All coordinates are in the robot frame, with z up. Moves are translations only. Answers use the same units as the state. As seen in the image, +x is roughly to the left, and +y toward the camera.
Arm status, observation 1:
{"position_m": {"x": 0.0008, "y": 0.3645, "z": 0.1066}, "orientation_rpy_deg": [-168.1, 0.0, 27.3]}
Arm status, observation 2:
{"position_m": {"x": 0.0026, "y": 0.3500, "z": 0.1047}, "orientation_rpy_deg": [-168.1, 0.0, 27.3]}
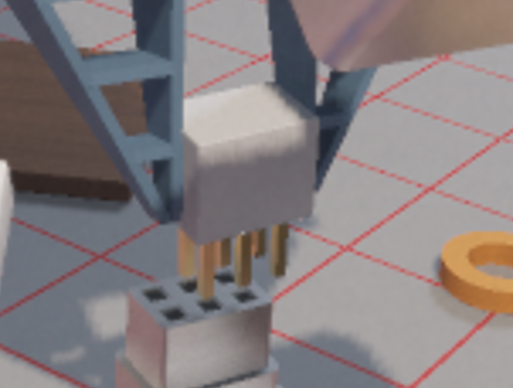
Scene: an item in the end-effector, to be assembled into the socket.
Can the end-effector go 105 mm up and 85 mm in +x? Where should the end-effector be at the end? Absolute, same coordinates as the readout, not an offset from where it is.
{"x": 0.0876, "y": 0.3500, "z": 0.2097}

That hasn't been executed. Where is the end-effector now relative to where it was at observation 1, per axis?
{"x": 0.0018, "y": -0.0145, "z": -0.0019}
